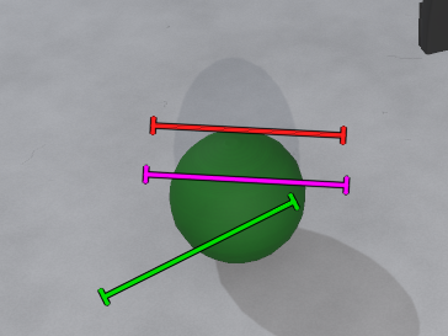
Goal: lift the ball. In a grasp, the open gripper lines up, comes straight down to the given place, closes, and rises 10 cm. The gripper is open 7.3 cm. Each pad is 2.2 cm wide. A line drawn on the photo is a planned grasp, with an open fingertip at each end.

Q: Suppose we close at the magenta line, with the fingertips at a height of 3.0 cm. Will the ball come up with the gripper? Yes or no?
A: Yes
